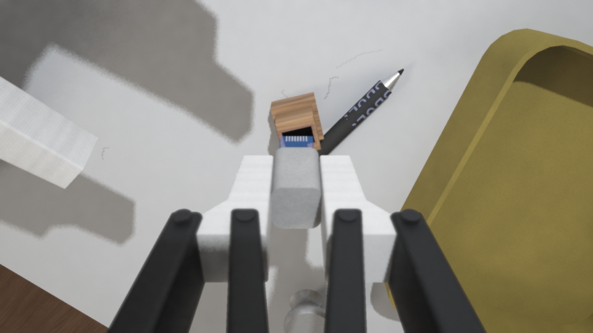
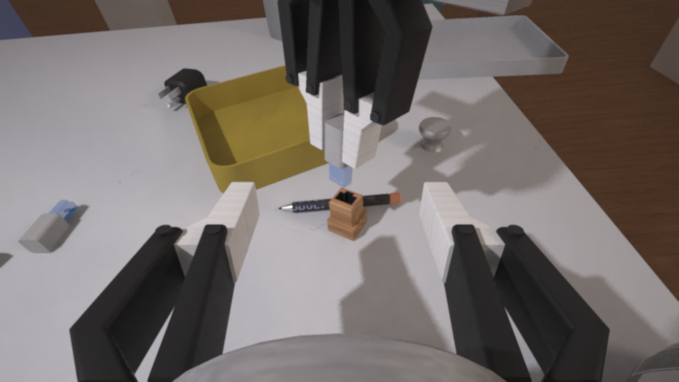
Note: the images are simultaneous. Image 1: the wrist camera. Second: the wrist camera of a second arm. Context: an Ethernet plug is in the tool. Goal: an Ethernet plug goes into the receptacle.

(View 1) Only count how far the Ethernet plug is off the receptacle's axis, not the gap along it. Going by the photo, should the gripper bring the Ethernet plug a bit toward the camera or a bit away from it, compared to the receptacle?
A bit away from the camera, 5 mm.
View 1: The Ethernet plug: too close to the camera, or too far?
Too close
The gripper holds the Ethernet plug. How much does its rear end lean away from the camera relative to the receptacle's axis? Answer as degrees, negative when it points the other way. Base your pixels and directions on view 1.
7
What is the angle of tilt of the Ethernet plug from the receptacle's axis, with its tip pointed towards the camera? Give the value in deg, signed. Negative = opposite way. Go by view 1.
7
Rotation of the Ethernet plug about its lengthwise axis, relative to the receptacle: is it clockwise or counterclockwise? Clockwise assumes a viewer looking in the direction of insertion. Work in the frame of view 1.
clockwise
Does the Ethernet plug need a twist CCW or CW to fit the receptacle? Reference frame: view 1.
It needs a 13° twist CCW.
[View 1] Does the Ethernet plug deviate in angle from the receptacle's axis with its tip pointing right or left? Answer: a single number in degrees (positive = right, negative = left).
1
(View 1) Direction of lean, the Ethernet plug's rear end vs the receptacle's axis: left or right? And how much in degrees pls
left, 1°
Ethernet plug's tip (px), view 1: (296, 143)
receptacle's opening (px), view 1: (298, 137)
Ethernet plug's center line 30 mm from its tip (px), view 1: (296, 192)
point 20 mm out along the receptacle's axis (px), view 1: (299, 157)
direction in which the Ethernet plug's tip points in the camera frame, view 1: [0.00, -0.53, 0.85]
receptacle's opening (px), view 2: (345, 198)
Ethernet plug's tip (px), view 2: (340, 181)
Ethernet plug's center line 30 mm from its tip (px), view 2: (342, 135)
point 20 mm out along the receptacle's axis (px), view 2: (344, 174)
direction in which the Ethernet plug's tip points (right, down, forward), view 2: [-0.03, 0.77, 0.64]
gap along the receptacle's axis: 18 mm
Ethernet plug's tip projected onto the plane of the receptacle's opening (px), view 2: (342, 203)
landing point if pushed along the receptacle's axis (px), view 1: (295, 126)
